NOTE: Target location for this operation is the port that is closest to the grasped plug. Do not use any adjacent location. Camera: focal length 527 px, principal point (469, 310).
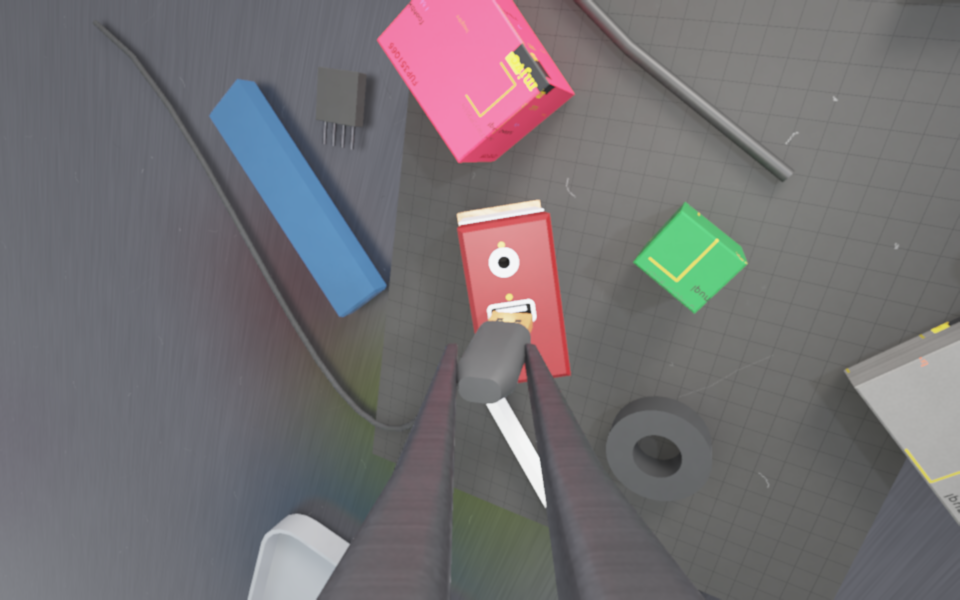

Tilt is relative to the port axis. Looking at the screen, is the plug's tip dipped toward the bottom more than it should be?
No
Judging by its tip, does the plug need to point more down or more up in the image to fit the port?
down
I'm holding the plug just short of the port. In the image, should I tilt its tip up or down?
Down
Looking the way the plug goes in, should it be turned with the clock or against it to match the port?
Against it
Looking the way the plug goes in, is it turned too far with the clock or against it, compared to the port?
With it
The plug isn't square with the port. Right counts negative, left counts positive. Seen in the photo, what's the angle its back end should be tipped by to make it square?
-13°
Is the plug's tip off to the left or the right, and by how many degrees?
The right, 13°
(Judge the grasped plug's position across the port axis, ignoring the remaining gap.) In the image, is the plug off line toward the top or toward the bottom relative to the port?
Toward the top
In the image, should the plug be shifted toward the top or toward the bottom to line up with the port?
Toward the bottom
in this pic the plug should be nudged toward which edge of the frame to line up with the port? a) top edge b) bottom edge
b
